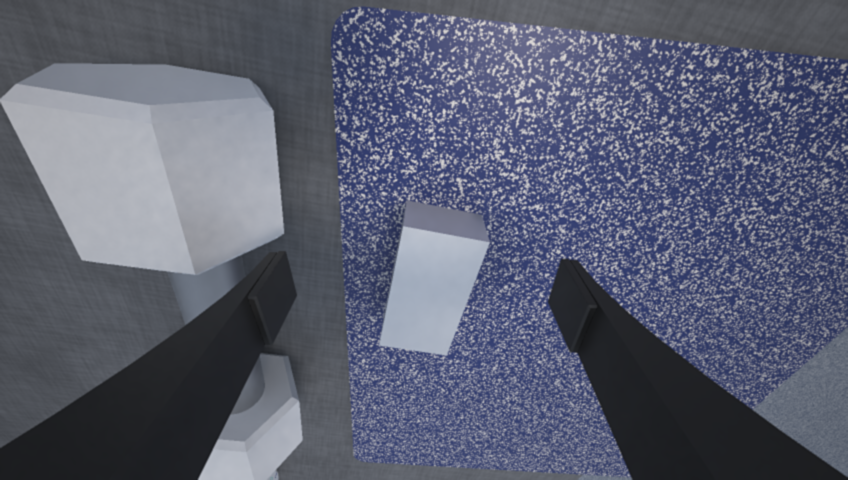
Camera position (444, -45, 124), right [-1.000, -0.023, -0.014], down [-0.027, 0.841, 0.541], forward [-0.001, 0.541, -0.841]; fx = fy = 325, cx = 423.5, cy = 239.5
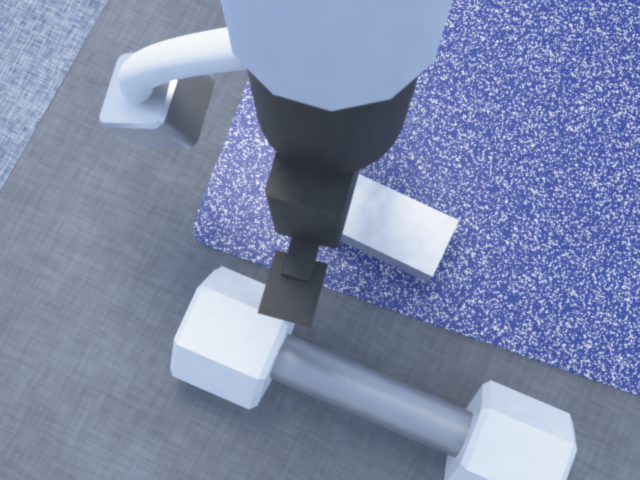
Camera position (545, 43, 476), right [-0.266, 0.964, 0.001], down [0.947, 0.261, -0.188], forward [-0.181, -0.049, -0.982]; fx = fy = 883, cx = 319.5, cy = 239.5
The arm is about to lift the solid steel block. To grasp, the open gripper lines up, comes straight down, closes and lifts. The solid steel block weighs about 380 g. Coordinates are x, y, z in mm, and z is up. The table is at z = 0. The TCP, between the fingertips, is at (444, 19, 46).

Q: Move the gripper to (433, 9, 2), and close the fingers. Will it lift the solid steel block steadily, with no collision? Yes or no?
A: No

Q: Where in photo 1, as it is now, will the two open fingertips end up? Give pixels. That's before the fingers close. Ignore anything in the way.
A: (352, 186) and (551, 192)

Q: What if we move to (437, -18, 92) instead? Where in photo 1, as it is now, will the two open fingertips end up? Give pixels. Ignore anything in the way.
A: (168, 273) and (790, 289)

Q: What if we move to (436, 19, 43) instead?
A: (323, 268) and (577, 274)

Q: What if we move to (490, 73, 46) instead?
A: (205, 376) and (407, 382)

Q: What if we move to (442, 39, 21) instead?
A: (329, 273) and (528, 278)

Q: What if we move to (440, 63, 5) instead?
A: (348, 292) and (514, 296)

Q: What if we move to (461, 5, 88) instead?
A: (96, 358) and (554, 369)

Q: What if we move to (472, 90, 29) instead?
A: (276, 366) and (447, 371)
